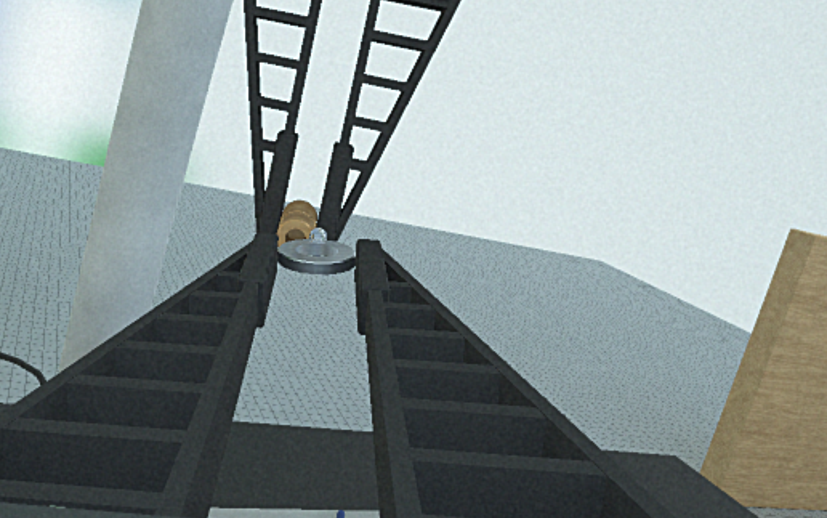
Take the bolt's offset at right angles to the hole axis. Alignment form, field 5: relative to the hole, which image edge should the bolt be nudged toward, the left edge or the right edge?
Left edge

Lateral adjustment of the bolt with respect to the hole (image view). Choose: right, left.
Left

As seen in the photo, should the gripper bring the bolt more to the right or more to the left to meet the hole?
It should bring it more to the left.

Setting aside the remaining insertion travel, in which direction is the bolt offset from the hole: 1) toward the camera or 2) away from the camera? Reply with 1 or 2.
1

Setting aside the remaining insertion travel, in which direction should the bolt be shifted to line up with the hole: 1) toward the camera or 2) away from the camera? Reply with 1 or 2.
2

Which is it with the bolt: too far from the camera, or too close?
Too close to the camera, 2.3 mm.
